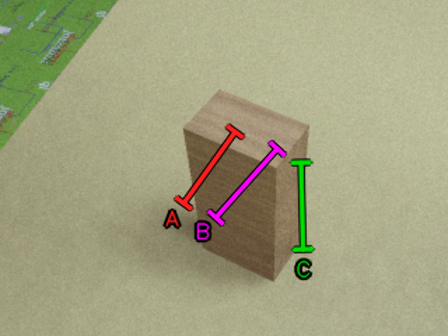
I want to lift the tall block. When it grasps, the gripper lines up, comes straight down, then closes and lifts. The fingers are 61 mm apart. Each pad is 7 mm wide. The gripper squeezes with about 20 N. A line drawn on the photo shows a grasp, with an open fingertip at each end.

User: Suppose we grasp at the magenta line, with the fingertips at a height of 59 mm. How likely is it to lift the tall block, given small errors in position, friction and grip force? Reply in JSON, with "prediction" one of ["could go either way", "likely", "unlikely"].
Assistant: {"prediction": "likely"}
